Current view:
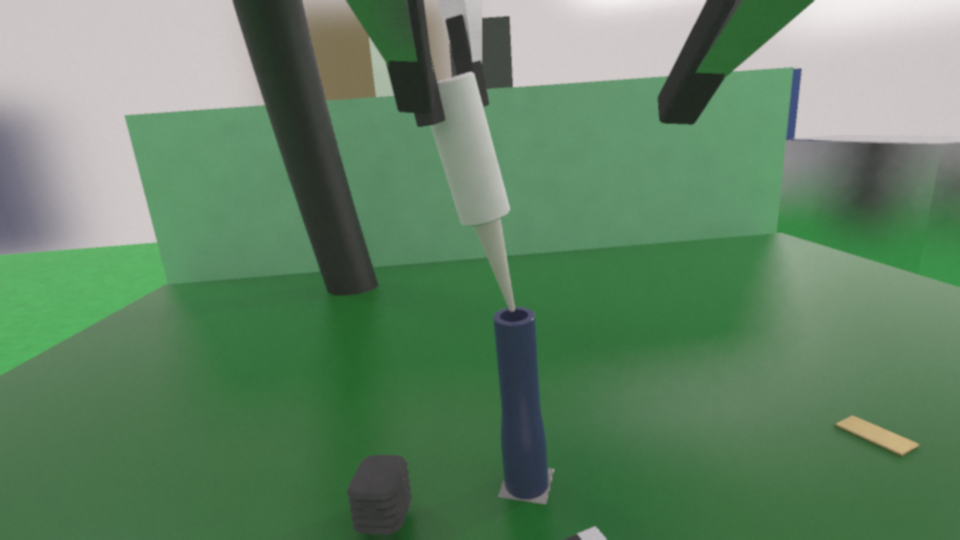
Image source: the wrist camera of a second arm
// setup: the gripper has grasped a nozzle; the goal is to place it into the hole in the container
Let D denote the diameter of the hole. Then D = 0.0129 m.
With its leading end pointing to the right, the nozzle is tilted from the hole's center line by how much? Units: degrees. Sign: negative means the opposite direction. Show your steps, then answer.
Leading end at (512, 310)
50 mm back along its center line: (482, 205)
If it were straight, that would be at (504, 200)
The difference has a component of 22.0 px to the left
At about 2.43 px/mm, that's 22.0 / 2.43 = 9.1 mm
Its back end leans asin(9.1 / 50) = 10° that way, so its leading end points to the right
Answer: 10

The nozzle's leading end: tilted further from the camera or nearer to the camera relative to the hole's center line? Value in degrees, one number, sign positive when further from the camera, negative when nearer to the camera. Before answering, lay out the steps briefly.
If it were straight, the nozzle would be seen about 65° from end-on
It's seen about 63° from end-on
Its back end leans 65 - 63 = 2° nearer to the camera, so its leading end points further from the camera
Answer: 2

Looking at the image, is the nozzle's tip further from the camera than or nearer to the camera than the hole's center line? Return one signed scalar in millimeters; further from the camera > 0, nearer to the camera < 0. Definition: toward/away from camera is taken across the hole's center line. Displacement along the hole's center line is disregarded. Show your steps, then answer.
Leading end at (512, 310), hole at (513, 315)
Gap along the axis ≈ 2.0 mm
Pushed straight in, it lands at (512, 314)
Its miss has a component of 1.4 px further from the camera
Scale that way ≈ 0.97 px/mm
Offset = 1.4 / 0.97 = 1.4 mm
Answer: 1.4

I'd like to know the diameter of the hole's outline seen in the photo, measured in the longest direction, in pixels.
29 px

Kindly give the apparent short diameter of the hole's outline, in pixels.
13 px

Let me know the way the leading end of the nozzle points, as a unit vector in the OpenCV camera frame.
[0.28, 0.88, 0.38]

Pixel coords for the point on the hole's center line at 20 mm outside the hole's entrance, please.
(510, 273)
